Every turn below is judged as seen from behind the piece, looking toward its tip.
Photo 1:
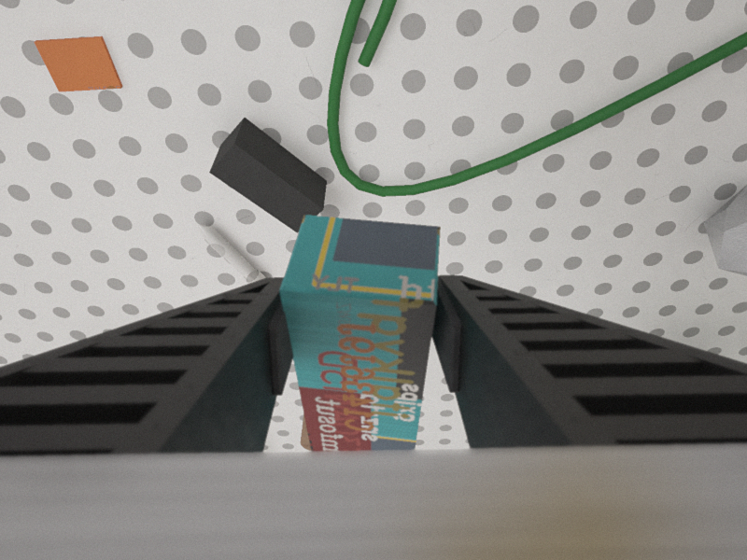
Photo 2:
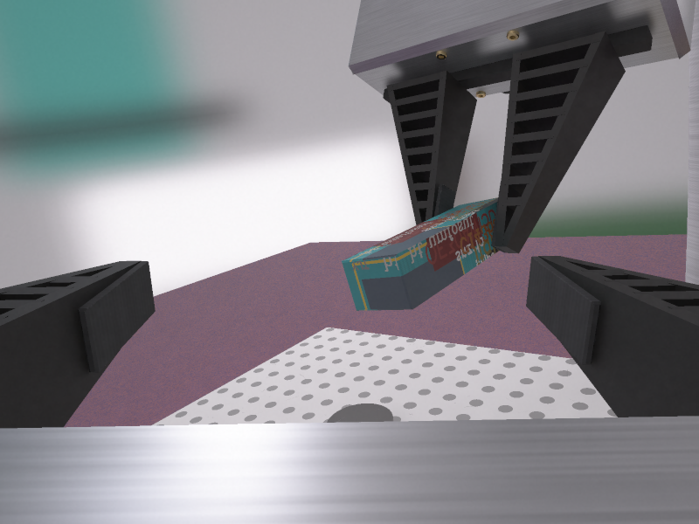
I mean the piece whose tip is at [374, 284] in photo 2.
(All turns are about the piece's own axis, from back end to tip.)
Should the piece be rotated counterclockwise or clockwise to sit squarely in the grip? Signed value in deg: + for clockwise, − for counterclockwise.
-8.2

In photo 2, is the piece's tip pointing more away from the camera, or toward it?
toward

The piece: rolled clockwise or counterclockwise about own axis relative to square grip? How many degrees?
clockwise, 8.2°

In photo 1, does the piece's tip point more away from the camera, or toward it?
away
